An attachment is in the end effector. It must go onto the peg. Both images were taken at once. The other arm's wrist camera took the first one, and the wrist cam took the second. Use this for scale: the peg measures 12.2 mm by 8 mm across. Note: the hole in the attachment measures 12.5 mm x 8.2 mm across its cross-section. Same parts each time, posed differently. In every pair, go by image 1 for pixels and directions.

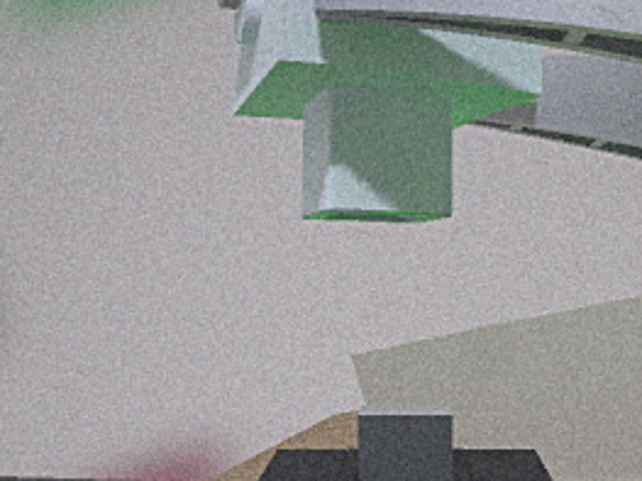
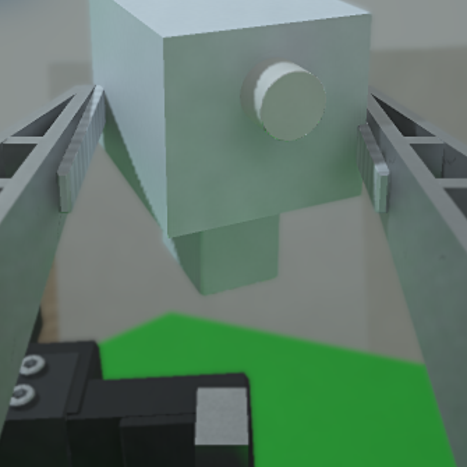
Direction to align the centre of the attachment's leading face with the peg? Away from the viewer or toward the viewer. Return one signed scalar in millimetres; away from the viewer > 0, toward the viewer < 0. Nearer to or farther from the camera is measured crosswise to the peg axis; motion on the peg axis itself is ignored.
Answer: 0.3
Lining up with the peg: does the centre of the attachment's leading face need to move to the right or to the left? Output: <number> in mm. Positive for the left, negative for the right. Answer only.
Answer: -4.0
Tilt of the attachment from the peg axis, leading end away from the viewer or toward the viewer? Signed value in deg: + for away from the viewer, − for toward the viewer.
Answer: 0
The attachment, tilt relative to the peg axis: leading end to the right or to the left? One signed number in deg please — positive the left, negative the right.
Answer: 1

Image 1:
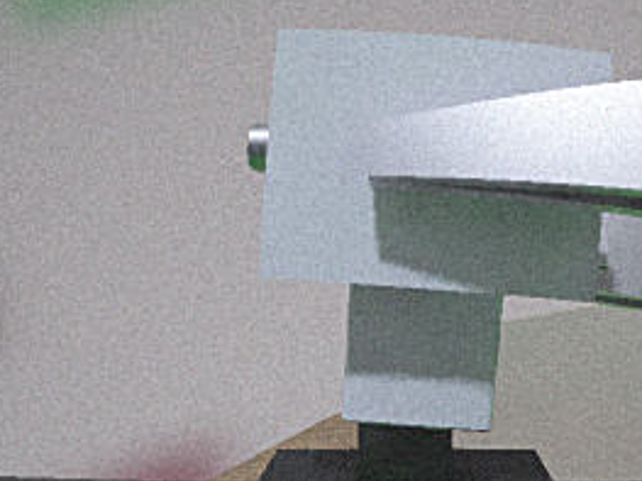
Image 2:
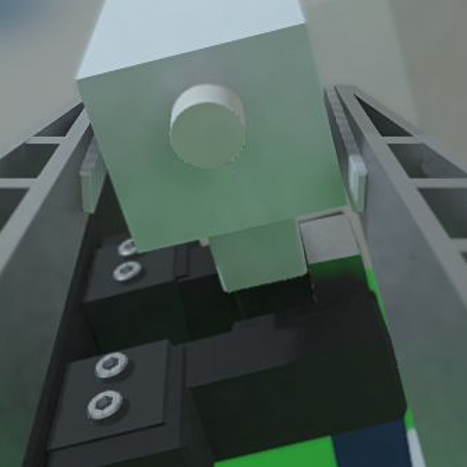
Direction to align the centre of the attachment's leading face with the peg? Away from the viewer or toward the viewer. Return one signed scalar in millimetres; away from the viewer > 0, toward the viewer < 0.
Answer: 10.5
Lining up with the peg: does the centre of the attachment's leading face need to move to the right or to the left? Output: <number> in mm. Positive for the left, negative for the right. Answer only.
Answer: 1.4
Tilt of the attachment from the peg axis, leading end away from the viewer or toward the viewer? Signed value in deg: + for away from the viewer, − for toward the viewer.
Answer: 3
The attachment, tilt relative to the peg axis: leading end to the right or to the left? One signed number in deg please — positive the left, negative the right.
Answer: 4

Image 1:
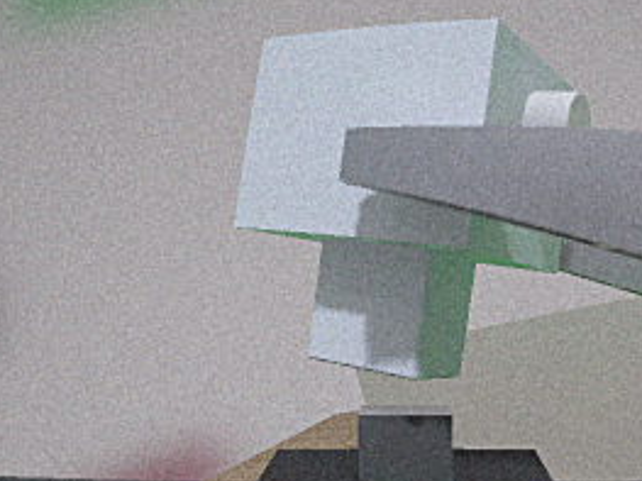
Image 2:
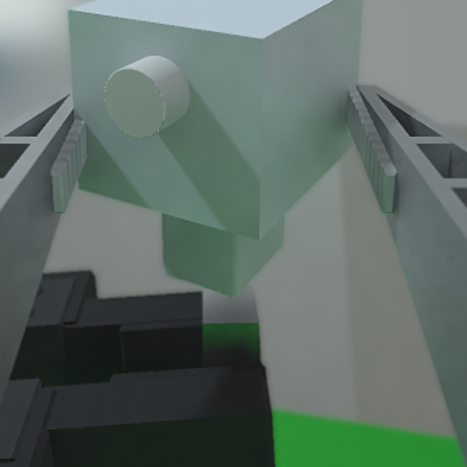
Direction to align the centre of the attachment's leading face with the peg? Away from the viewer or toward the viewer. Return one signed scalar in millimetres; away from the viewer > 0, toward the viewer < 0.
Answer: 0.4
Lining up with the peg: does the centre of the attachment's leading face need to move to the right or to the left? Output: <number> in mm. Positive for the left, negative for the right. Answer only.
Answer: -2.9
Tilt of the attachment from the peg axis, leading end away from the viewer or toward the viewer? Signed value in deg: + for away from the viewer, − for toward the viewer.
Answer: 0
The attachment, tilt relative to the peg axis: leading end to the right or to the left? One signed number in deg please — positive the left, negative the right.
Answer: 8

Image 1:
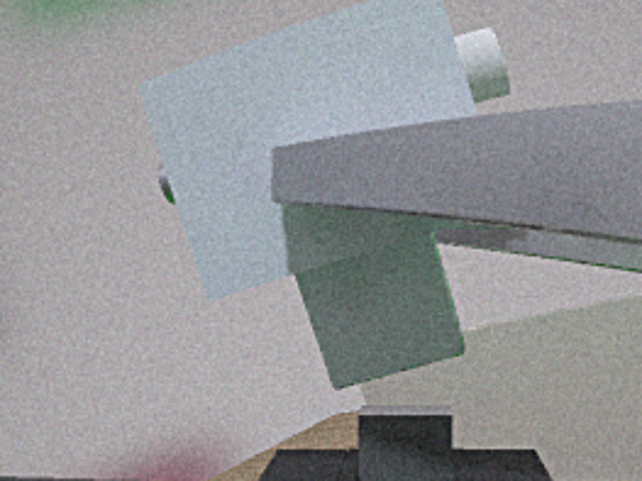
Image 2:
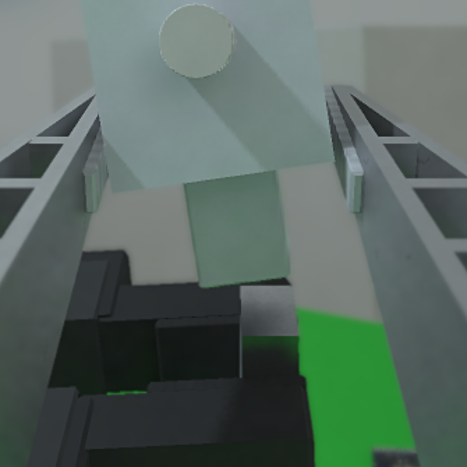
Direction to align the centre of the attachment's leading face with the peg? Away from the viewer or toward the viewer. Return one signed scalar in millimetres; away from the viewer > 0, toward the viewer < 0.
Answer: 3.1
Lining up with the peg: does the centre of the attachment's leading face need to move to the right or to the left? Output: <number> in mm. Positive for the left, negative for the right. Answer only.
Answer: -0.6
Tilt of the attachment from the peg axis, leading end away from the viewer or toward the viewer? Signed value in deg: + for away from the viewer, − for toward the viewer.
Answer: 9
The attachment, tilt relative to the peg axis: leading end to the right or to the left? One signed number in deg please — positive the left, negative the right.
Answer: -17

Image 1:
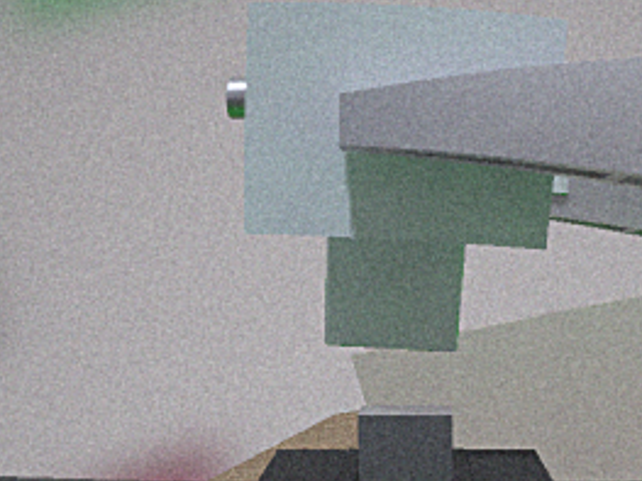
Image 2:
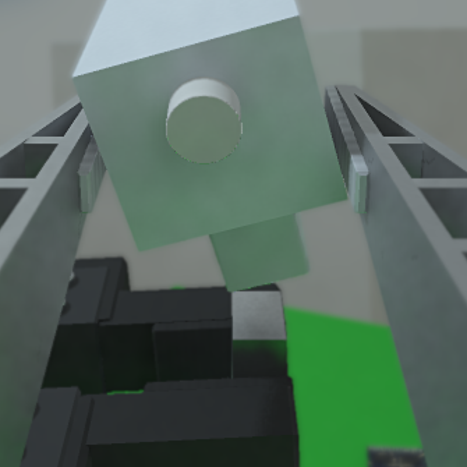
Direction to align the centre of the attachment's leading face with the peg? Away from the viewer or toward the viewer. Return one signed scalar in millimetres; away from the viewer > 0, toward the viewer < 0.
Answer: -1.3
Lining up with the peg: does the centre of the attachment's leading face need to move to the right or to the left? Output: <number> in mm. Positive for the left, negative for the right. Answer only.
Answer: -1.8
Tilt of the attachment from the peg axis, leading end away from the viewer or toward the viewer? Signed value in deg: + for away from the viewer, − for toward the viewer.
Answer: 16
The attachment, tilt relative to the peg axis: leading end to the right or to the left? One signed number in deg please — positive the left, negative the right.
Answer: 3
